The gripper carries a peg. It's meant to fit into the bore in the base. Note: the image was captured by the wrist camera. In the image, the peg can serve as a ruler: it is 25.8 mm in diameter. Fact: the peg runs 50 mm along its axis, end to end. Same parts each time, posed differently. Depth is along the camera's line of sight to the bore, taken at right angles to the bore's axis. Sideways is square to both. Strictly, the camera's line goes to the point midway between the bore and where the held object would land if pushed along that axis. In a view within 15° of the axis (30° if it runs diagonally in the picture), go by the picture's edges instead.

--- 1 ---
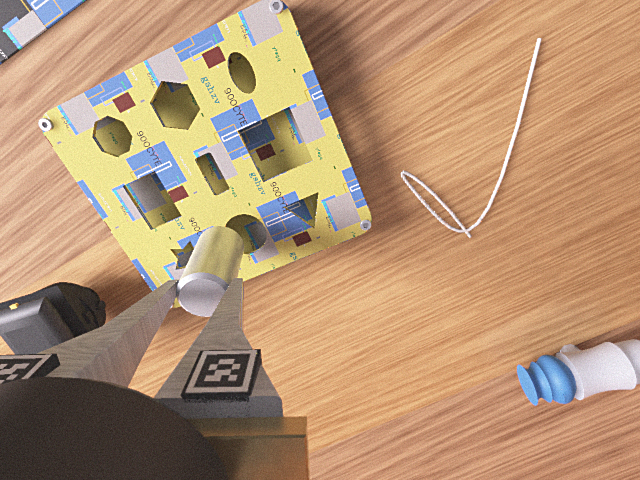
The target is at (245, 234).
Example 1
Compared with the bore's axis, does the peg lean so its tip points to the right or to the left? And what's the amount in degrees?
left, 6.6°
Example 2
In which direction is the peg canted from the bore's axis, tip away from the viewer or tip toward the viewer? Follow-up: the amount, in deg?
toward, 4.2°
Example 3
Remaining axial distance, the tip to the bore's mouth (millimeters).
12 mm

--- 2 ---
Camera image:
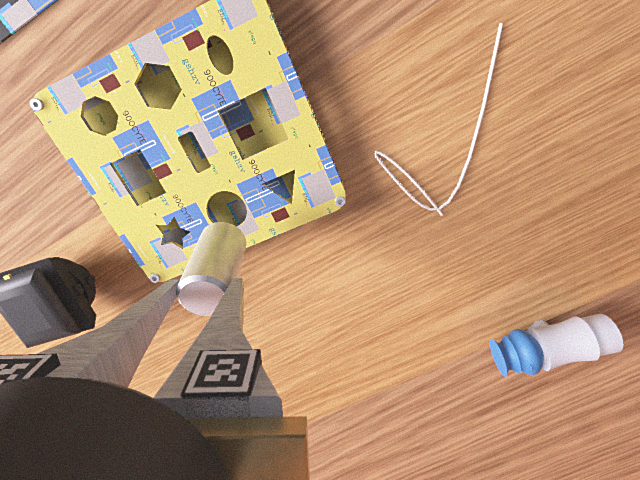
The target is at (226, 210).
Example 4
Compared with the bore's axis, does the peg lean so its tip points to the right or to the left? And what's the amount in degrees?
left, 1.0°
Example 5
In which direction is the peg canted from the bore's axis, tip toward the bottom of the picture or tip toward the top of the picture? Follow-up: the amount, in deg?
up, 11.6°
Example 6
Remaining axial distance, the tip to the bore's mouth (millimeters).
29 mm

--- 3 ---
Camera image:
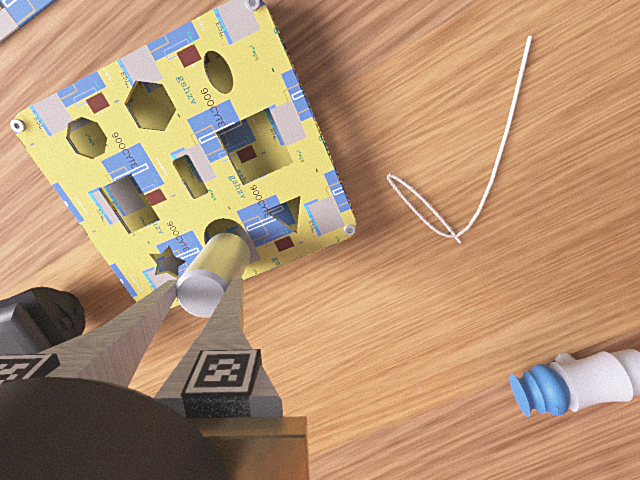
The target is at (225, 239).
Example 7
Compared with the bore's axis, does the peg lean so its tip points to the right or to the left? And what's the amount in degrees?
right, 0.6°
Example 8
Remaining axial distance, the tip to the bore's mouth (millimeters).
4 mm

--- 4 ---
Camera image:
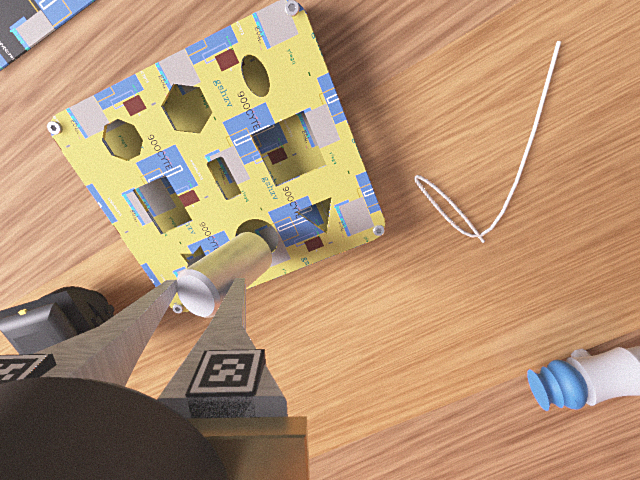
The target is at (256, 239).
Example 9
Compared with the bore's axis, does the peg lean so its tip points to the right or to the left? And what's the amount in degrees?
right, 21.2°
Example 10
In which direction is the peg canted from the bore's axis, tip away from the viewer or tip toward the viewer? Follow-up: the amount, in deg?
toward, 11.7°
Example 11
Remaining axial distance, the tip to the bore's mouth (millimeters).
11 mm

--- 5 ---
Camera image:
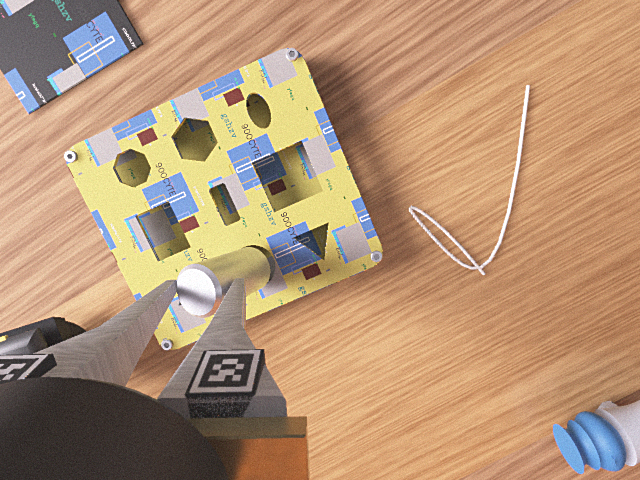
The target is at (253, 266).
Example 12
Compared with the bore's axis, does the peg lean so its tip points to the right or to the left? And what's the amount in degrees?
right, 20.5°
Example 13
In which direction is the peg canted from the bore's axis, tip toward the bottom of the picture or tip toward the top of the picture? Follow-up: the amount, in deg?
up, 1.2°
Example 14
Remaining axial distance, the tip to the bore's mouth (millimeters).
4 mm

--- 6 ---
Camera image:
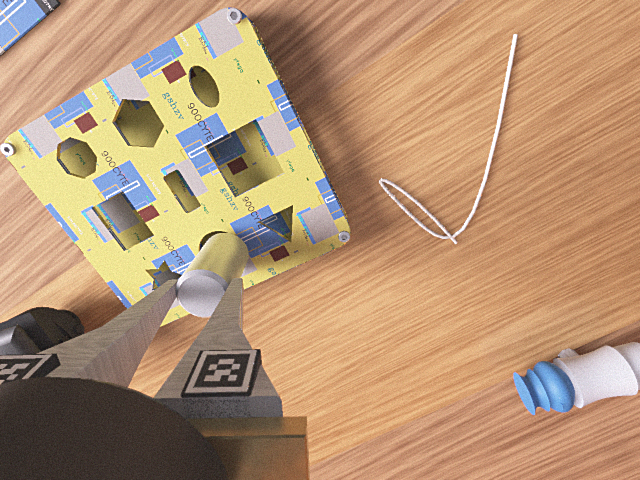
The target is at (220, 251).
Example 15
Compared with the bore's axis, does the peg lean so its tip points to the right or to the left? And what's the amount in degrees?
0.0°
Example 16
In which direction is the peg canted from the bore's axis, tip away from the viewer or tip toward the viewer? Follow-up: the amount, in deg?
0.0°
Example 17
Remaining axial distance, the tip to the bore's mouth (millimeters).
1 mm

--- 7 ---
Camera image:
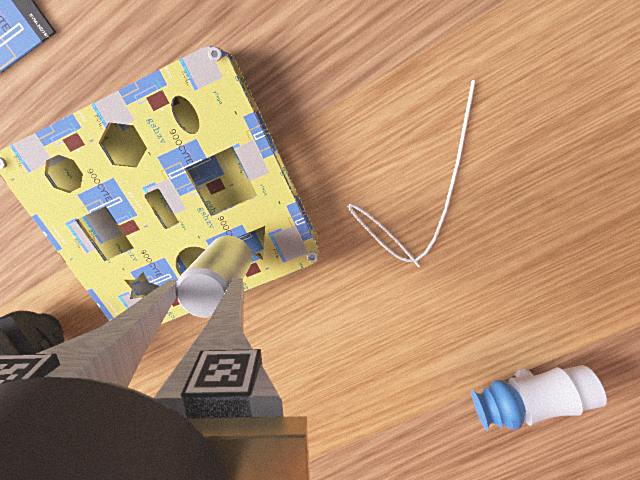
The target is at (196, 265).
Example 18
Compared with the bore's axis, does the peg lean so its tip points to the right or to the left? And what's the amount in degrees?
right, 2.6°
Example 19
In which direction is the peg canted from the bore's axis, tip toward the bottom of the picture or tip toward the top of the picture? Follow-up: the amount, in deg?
down, 1.8°
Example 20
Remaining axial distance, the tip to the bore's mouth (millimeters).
11 mm

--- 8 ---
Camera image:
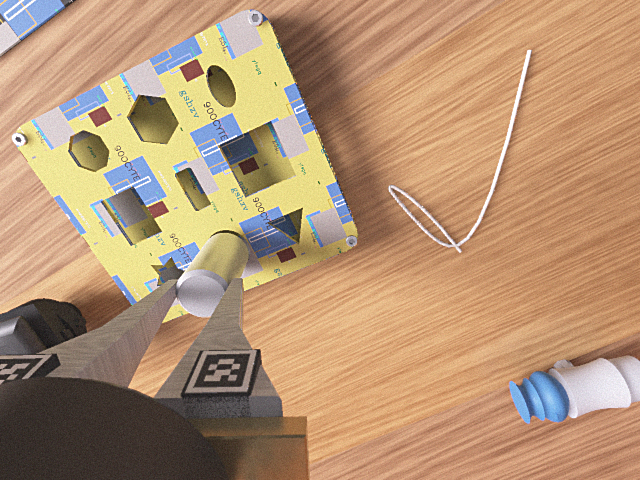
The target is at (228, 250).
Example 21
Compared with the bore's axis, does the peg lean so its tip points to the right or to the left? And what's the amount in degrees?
0.0°
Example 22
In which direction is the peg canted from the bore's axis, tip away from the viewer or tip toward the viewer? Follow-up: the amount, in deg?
0.0°
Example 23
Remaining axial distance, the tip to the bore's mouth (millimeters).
2 mm
